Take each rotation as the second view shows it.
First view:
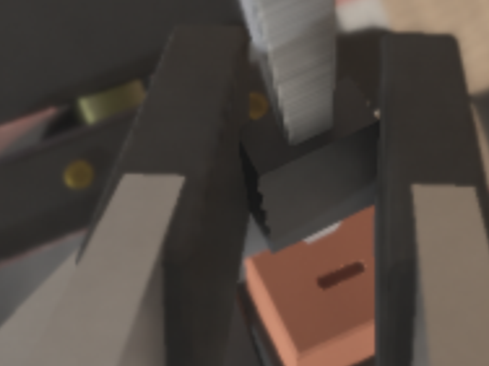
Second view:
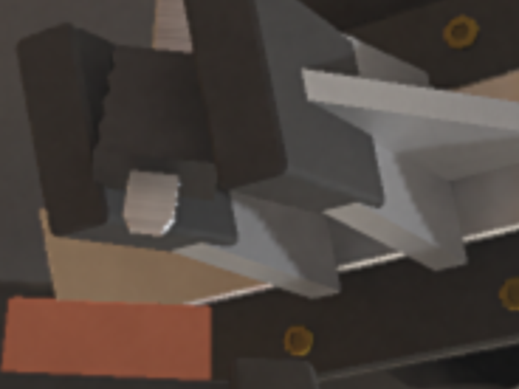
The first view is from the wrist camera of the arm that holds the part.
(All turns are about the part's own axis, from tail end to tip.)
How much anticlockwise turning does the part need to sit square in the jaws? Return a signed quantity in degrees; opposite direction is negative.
29
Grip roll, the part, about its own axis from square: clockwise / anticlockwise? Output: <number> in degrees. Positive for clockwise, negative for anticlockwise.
29
